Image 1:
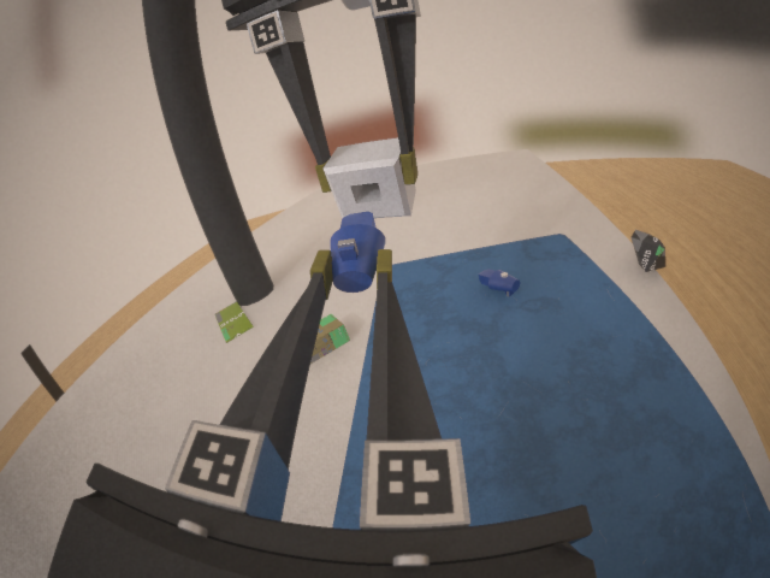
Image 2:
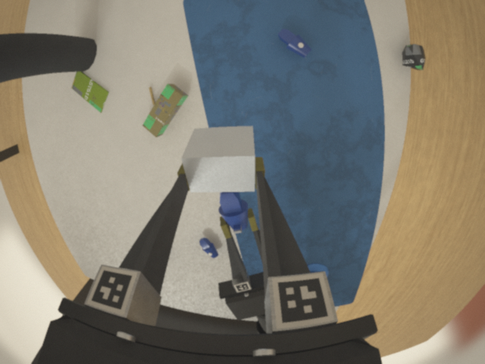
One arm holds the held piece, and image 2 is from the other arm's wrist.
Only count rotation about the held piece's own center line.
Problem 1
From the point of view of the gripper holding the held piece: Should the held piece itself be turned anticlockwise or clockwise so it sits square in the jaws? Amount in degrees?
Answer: 9.4 deg clockwise
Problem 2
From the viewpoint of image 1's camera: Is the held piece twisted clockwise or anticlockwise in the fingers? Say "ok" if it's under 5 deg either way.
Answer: Anticlockwise
